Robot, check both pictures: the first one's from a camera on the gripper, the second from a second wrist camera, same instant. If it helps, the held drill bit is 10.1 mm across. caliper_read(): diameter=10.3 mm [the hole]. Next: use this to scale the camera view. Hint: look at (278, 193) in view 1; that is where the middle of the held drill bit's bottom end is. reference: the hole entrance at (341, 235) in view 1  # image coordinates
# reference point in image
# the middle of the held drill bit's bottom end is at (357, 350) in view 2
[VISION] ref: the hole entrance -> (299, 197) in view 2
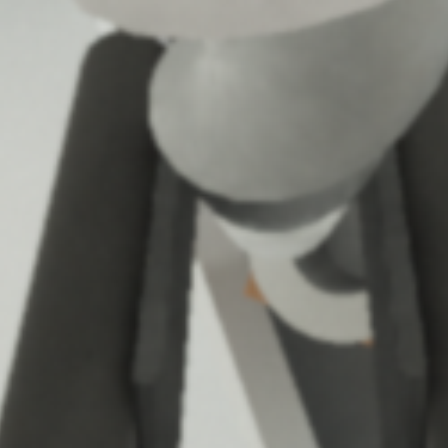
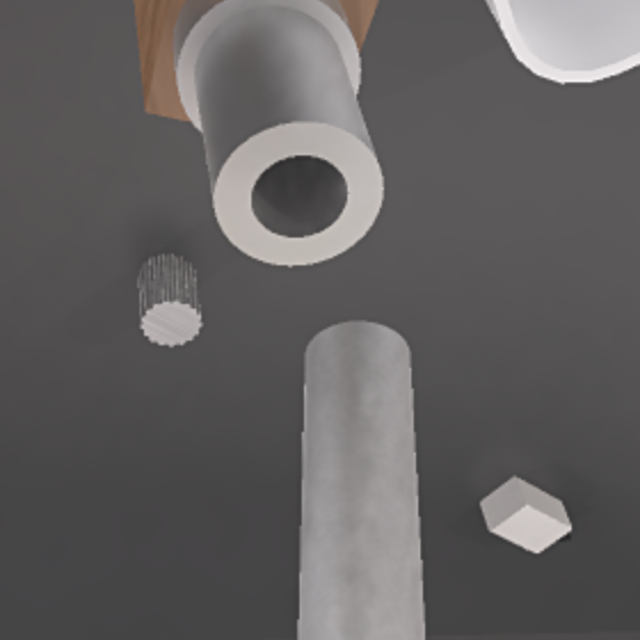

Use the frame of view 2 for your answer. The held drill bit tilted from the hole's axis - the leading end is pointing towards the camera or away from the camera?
towards

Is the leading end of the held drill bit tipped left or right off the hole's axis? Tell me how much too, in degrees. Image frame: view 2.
right, 10°

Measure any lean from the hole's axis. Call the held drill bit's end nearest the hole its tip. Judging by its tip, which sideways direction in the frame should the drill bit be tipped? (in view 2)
Left

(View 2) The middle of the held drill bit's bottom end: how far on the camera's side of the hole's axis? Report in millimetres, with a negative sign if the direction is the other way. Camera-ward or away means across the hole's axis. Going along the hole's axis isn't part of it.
-4.4

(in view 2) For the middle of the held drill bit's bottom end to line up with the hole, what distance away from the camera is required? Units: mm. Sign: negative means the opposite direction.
-4.4

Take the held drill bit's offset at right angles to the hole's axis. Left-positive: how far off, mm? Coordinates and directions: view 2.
-1.8 mm

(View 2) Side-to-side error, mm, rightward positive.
1.8 mm
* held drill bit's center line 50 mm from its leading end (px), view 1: (277, 127)
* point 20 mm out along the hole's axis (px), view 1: (309, 246)
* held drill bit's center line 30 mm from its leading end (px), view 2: (361, 628)
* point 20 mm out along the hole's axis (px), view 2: (331, 324)
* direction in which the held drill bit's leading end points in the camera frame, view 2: [-0.02, -0.80, 0.60]
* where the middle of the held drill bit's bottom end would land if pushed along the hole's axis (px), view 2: (324, 226)
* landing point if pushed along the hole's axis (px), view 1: (313, 189)

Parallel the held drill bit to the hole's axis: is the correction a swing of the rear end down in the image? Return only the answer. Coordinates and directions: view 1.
yes

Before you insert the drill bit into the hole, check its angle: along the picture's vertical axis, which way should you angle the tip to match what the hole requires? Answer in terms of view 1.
Up
